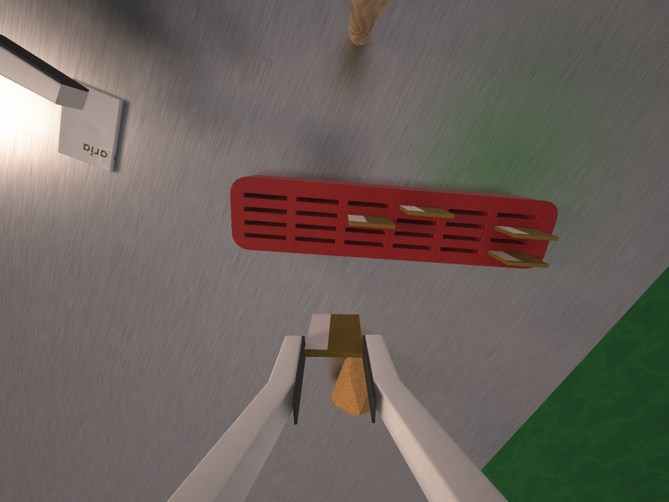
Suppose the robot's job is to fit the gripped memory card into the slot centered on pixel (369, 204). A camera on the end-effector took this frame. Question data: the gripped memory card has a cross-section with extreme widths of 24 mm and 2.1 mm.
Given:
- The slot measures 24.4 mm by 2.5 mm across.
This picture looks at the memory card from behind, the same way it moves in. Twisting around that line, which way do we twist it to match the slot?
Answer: Clockwise.
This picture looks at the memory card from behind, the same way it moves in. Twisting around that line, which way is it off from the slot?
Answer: Counterclockwise.
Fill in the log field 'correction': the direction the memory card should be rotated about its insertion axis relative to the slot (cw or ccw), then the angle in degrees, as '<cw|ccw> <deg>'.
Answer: cw 5
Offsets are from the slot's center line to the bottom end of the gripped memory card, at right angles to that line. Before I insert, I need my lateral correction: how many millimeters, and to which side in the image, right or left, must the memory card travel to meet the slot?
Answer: 33 mm, right
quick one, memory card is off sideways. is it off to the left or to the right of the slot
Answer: to the left
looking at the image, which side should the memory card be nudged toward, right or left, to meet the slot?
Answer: right
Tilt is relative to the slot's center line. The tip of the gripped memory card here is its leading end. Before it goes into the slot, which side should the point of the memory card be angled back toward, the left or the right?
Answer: It should be angled back toward the left.
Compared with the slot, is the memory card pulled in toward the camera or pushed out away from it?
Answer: Pushed out
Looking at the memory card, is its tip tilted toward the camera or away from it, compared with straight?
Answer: away
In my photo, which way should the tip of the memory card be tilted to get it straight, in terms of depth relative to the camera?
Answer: Toward the camera
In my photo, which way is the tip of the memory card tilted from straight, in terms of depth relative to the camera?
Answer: Away from the camera
